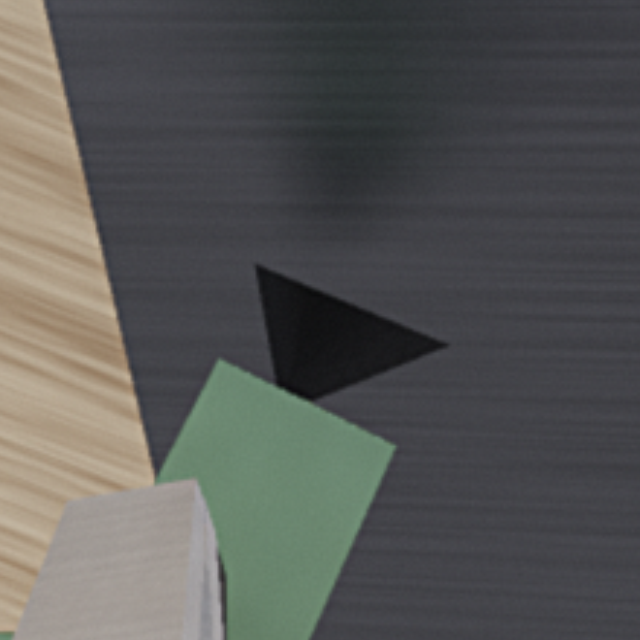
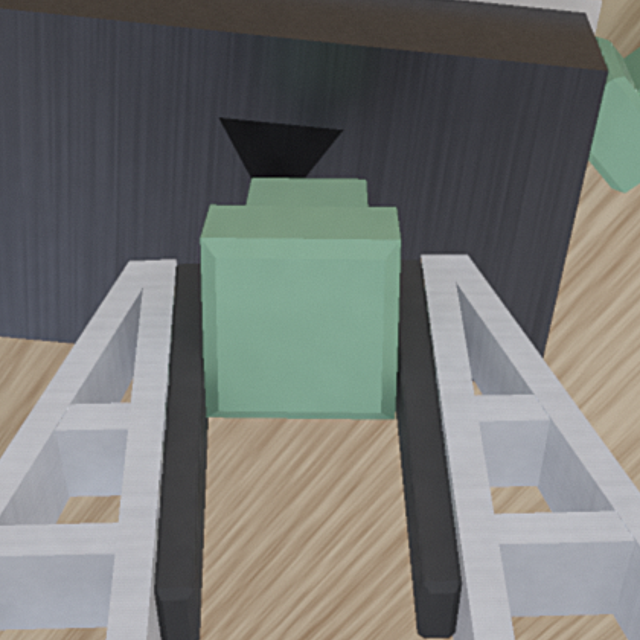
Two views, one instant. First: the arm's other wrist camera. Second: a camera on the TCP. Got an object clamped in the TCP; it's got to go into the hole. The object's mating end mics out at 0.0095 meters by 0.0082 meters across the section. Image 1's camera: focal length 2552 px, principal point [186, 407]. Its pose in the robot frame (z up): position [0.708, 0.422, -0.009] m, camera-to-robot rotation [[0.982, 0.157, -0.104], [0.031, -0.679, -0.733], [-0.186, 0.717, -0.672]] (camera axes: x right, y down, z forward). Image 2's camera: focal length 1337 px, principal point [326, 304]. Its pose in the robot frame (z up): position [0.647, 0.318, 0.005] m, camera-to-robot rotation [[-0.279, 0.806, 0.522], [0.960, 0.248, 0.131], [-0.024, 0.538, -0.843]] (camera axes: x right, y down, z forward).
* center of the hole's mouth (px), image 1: [328, 342]
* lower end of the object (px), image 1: [292, 431]
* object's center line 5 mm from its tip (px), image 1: [257, 505]
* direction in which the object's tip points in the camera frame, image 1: [0.37, -0.70, 0.61]
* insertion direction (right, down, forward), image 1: [0.19, -0.72, 0.67]
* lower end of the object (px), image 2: [308, 209]
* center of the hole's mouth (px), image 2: [278, 156]
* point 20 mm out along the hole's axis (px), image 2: [264, 271]
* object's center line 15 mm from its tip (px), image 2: [304, 270]
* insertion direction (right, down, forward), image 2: [0.02, -0.54, 0.84]
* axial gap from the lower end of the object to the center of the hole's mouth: 9.4 mm
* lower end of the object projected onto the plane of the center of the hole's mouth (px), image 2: [312, 159]
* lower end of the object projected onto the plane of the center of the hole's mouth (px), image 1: [321, 299]

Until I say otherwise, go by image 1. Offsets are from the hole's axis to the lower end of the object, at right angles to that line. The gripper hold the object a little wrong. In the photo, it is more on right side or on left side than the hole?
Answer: Left side

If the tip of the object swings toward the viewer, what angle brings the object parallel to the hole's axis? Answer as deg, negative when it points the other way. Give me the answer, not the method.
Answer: -3

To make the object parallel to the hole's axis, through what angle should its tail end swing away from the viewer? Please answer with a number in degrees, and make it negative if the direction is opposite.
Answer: -3

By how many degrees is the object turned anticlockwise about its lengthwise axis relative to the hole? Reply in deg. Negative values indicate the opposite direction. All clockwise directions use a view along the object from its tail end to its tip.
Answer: +5

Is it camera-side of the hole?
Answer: Yes.

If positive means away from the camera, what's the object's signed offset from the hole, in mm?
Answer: -3.0 mm
